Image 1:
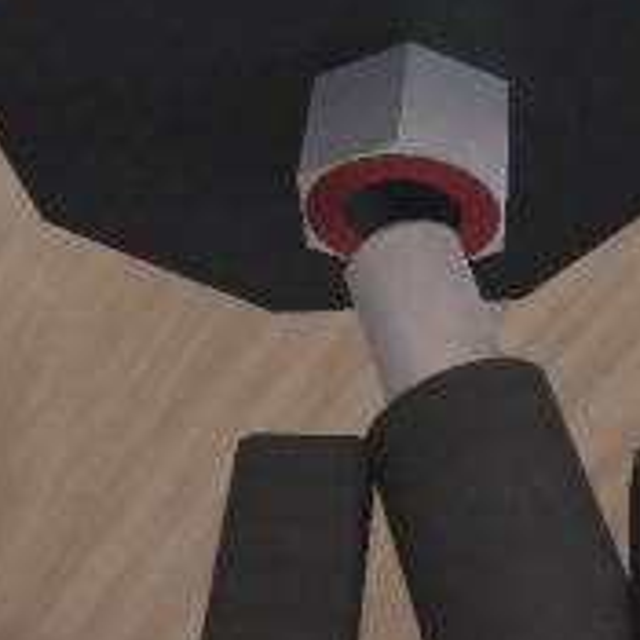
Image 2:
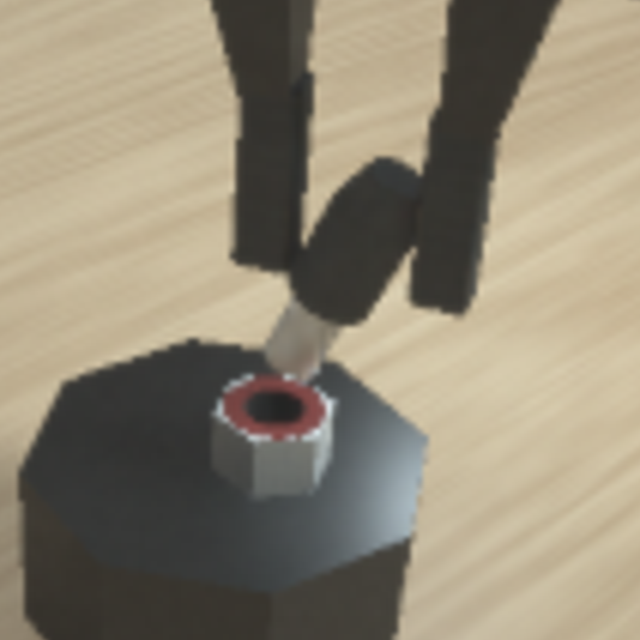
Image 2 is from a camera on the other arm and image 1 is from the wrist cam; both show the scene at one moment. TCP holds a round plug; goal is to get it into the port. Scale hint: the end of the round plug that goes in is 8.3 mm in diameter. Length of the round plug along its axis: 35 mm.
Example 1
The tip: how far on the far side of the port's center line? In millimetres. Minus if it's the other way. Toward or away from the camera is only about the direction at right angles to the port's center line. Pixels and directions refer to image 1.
-3.6
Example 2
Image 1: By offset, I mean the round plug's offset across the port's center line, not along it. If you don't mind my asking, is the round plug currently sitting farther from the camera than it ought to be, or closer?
closer
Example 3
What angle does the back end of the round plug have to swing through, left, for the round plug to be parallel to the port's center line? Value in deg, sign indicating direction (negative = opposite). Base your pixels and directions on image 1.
21
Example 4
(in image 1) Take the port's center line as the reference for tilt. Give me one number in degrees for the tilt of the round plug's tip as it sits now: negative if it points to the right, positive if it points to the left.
+21°
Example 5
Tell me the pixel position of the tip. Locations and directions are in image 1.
[397, 246]
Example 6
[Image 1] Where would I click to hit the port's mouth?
[403, 214]
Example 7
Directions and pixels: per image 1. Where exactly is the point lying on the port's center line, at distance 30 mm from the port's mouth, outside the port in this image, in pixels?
[358, 619]
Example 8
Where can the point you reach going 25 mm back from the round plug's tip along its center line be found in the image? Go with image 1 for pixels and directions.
[513, 573]
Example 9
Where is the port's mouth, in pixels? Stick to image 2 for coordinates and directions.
[274, 407]
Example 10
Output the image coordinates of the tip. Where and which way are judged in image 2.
[286, 363]
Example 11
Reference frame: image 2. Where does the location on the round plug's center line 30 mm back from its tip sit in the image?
[380, 207]
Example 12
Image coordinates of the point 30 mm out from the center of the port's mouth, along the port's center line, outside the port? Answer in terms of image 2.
[288, 223]
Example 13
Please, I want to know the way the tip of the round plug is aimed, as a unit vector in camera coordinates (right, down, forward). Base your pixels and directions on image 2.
[-0.38, 0.60, 0.70]
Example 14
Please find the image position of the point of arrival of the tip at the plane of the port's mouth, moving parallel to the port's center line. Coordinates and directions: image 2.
[284, 394]
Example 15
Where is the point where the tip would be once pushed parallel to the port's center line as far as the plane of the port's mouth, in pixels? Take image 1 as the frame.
[404, 185]
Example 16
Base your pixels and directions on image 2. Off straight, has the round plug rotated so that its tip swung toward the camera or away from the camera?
Away from the camera
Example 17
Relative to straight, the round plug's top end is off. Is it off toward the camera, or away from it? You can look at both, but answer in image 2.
toward
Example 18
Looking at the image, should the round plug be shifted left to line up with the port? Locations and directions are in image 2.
Yes
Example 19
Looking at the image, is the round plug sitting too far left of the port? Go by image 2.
No
